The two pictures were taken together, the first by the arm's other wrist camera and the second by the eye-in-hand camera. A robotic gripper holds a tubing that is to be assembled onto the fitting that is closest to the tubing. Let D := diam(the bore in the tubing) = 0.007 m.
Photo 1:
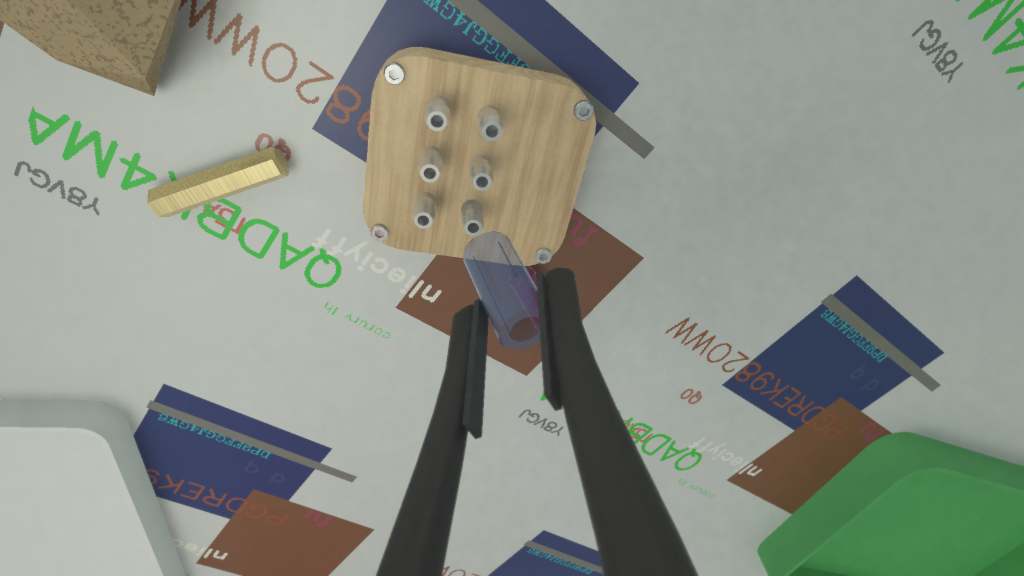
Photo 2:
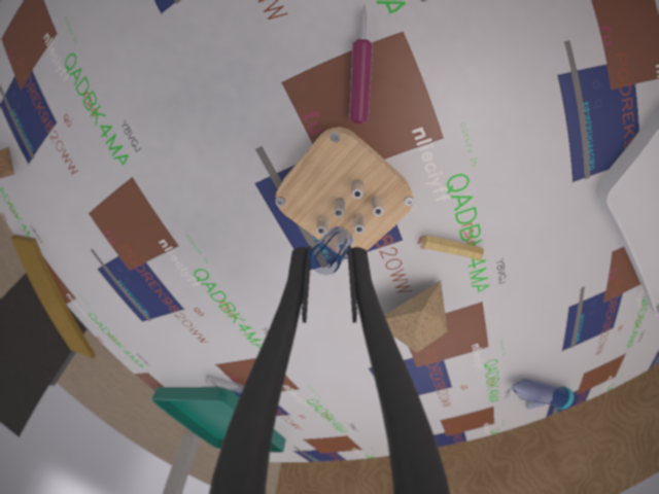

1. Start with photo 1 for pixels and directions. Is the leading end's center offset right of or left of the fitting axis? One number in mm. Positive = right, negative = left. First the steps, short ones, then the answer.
Leading end at (487, 251), fitting at (482, 182)
Gap along the axis ≈ 30.9 mm
Pushed straight on, it lands at (481, 195)
Its miss has a component of 2.0 px left
Scale that way ≈ 3.64 px/mm
Offset = 2.0 / 3.64 = 0.5 mm
=> -0.5
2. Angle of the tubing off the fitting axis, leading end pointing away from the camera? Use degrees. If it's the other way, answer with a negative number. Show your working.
Leading end at (487, 251)
20 mm back along its center line: (517, 311)
If it were straight, that would be at (492, 301)
The difference has a component of 15.1 px away from the camera
At about 3.97 px/mm, that's 15.1 / 3.97 = 3.8 mm
Its tail end leans asin(3.8 / 20) = 11° that way, so its leading end points towards the camera
=> -11
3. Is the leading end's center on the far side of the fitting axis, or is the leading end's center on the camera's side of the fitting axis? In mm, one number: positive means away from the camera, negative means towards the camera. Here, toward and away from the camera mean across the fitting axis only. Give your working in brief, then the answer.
Photo 1: leading end at (487, 251), fitting at (482, 182)
Photo 2: leading end at (339, 239), fitting at (338, 213)
Let g be the gap along the axis, d the offset away from photo 1's camera, and s the offset to the right in photo 1
s ≈ -0.6 mm
In photo 1 it looks 15.8 mm out along the axis: 0.39 g + 0.92 d = 15.8
In photo 2 it looks 11.0 mm out along the axis: 0.46 g - 0.85 d - 0.27 s = 11.0
Solving: g = 31.0 mm, d = 4.0 mm
=> +4.0
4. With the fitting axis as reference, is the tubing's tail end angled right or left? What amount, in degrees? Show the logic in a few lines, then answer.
Leading end at (487, 251)
20 mm back along its center line: (517, 311)
If it were straight, that would be at (492, 301)
The difference has a component of 23.9 px right
At about 4.91 px/mm, that's 23.9 / 4.91 = 4.9 mm
Its tail end leans asin(4.9 / 20) = 14° that way, so its leading end points left
=> right, 14 degrees
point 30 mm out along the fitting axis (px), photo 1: (487, 234)
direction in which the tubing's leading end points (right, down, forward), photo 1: [-0.34, -0.66, 0.67]
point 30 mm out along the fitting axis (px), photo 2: (334, 245)
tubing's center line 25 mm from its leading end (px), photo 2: (324, 259)
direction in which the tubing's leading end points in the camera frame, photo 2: [0.23, -0.29, 0.93]
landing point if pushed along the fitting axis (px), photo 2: (342, 207)
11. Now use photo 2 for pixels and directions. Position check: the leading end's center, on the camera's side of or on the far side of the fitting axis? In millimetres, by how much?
camera's side, 3.6 mm
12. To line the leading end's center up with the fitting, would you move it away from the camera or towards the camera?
away
